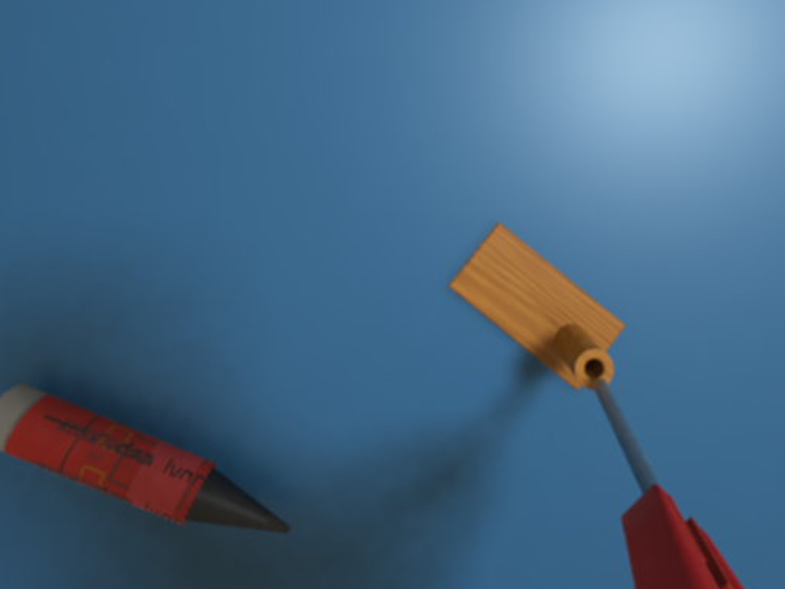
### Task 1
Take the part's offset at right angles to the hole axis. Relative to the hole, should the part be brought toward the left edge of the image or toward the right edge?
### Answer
It should be brought toward the left edge.
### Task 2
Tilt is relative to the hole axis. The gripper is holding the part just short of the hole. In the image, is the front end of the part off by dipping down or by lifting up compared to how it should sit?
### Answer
up
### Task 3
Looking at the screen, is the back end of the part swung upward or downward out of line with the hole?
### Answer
downward
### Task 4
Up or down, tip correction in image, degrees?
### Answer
Down 12.4°
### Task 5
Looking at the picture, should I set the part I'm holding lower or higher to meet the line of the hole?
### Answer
higher
